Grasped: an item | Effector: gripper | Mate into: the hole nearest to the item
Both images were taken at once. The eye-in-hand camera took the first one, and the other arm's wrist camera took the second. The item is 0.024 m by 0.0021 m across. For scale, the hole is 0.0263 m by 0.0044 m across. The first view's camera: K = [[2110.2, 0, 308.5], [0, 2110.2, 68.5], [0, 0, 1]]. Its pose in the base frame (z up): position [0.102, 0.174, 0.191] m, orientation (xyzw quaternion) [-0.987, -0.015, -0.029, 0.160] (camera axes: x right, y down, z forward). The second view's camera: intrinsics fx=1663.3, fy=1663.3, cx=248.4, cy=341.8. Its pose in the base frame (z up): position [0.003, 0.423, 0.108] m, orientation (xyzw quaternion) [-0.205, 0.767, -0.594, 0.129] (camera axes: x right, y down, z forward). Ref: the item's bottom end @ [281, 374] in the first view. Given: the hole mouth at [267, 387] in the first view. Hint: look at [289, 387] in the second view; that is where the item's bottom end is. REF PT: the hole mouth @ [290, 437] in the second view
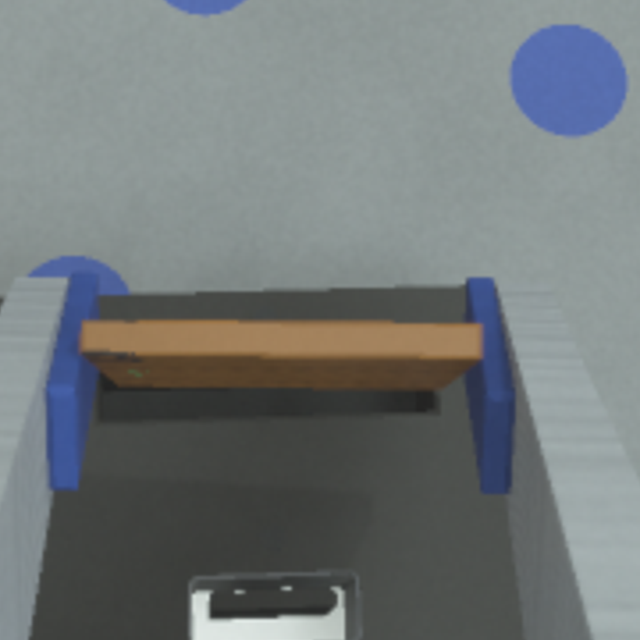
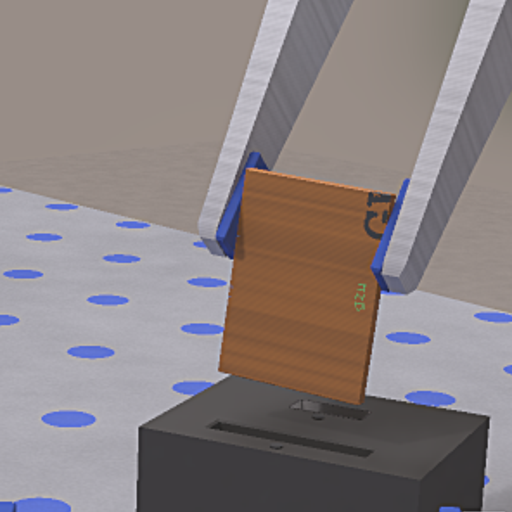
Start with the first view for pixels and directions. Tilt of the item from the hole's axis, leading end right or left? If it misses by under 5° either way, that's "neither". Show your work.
Leading end at [281, 374]
30 mm back along its center line: [281, 341]
If it were straight, that would be at [305, 287]
The difference has a component of 23.4 px left
At about 16.41 px/mm, that's 23.4 / 16.41 = 1.4 mm
Its rear end leans asin(1.4 / 30) = 3° that way, so its leading end points right
Final answer: neither

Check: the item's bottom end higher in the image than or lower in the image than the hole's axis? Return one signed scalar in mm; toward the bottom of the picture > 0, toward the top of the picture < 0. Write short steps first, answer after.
Leading end at [281, 374], hole at [267, 387]
Gap along the axis ≈ 7.9 mm
Pushed straight in, it lands at [276, 391]
Its miss has a component of 4.2 px toward the bottom of the picture
Scale that way ≈ 12.77 px/mm
Offset = 4.2 / 12.77 = 0.3 mm
Final answer: 0.3

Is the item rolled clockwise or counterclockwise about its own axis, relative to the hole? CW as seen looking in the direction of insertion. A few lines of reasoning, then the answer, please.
Across its leading end, its midline runs from [120, 372] to [441, 375]
Matched to the hole, that would run from [120, 379] to [441, 368]
So it's rolled about 3° clockwise
Final answer: clockwise

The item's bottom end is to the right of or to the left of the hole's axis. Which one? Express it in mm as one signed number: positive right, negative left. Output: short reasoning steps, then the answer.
Leading end at [281, 374], hole at [267, 387]
Gap along the axis ≈ 7.9 mm
Pushed straight in, it lands at [276, 391]
Its miss has a component of 8.9 px right
Scale that way ≈ 12.79 px/mm
Offset = 8.9 / 12.79 = 0.7 mm
Final answer: 0.7

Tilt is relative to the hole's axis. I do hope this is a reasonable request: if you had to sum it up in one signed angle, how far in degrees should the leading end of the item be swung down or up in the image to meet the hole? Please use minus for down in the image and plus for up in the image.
-6°
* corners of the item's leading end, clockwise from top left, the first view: [120, 358], [441, 361], [442, 390], [119, 386]
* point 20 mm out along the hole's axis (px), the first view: [279, 338]
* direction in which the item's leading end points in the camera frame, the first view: [-0.01, 0.21, 0.98]
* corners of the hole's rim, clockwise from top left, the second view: [207, 427], [219, 419], [375, 448], [364, 456]
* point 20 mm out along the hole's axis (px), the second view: [297, 312]
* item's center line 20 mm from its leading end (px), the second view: [308, 259]
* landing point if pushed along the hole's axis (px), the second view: [286, 436]

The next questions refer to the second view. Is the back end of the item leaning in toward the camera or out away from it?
away

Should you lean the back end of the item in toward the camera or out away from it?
toward
